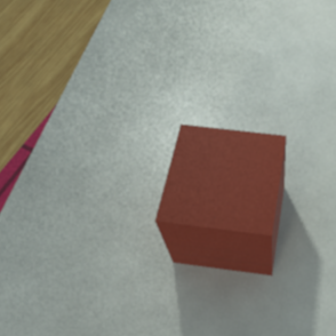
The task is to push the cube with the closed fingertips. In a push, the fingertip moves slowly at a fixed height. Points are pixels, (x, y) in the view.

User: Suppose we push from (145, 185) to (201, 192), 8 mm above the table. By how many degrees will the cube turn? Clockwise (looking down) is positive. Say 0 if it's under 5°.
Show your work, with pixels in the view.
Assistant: In the view, it goes mostly right.
The center of mass is at (227, 201). Projected to the push's height, it's at (229, 217).
The push's line passes above the center of mass.
Pushing right, above the center of mass, turns it clockwise.
Answer: 13
